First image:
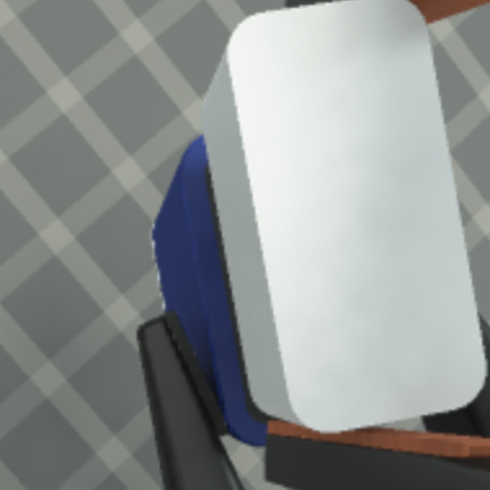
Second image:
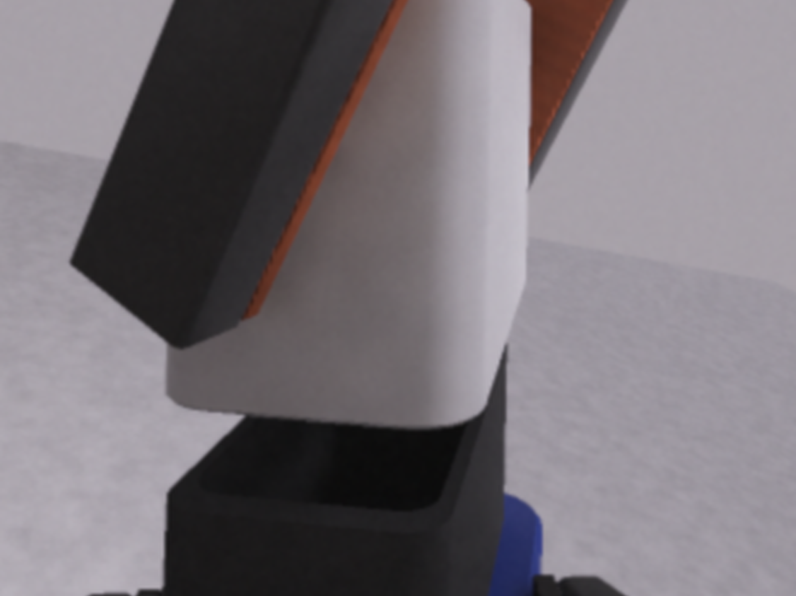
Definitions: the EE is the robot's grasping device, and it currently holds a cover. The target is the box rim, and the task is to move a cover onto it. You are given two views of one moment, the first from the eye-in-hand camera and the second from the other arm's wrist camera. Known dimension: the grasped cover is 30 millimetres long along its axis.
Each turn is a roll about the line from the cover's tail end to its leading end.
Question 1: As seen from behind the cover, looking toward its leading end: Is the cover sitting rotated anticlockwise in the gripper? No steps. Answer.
Yes
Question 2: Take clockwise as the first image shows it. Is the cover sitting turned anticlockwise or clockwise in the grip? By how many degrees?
13 degrees anticlockwise
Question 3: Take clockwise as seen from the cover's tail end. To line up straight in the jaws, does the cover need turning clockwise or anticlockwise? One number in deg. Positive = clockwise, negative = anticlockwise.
+13
